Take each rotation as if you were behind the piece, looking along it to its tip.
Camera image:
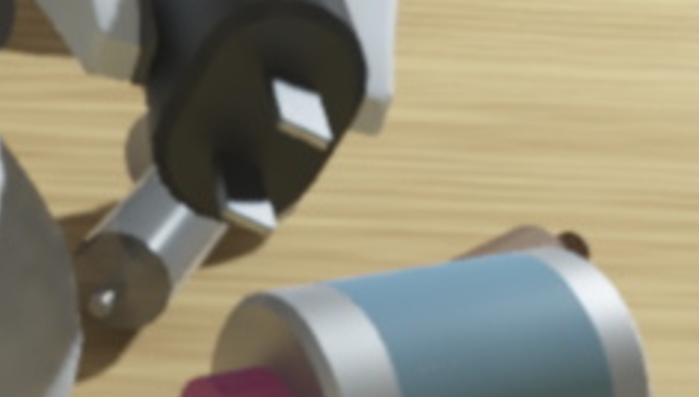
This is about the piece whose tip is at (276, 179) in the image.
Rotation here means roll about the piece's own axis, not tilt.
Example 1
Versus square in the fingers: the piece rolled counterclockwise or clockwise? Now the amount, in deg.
14° counterclockwise

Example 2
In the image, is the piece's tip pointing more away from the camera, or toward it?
toward

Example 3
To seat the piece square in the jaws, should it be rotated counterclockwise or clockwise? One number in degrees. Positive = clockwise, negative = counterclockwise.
14
